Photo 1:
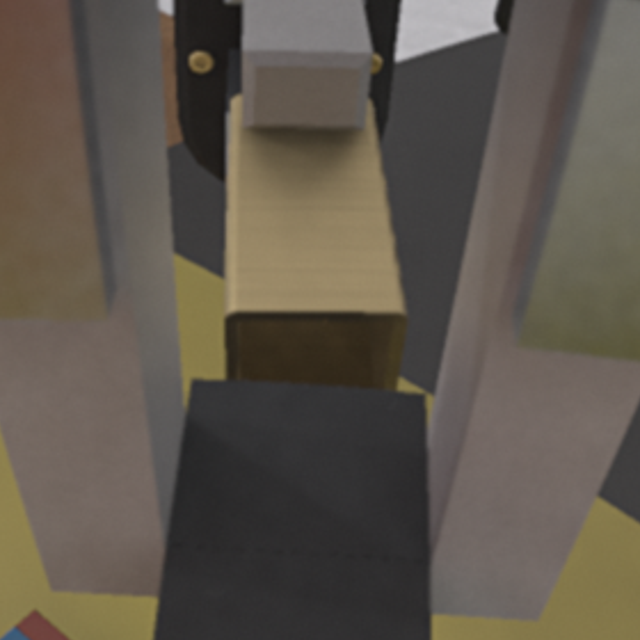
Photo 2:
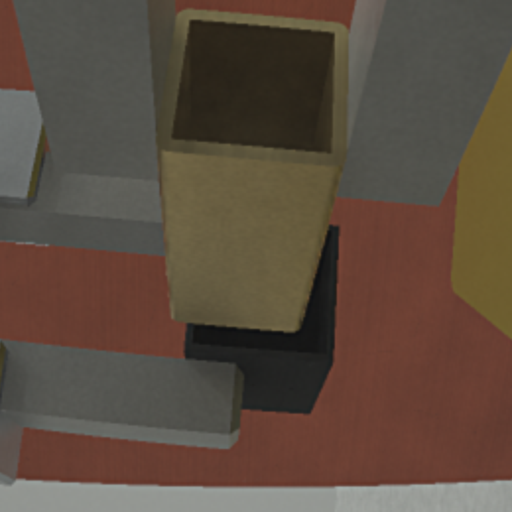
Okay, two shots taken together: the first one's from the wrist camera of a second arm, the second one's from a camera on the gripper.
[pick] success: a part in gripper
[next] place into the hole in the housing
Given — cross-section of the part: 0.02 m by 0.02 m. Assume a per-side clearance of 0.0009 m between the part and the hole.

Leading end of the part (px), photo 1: (312,374)
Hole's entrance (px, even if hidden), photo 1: (304,454)
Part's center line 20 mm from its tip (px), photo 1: (306,264)
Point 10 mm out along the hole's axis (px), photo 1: (308,389)
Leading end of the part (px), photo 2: (240,267)
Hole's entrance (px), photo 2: (264,285)
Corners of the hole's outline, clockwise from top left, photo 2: (205,220), (332,230), (326,354), (192,343)
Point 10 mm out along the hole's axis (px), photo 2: (266,264)
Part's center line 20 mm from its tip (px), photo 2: (246,204)
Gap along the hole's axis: 8.7 mm
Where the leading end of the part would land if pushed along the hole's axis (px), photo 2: (240,286)
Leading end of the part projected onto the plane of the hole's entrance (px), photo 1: (309,432)

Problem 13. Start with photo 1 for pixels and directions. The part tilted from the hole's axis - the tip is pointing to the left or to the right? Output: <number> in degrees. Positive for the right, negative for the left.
5.0

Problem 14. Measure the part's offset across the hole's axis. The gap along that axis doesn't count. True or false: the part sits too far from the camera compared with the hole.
False

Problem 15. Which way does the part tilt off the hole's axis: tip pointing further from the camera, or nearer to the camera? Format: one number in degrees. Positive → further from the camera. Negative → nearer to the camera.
-1.2
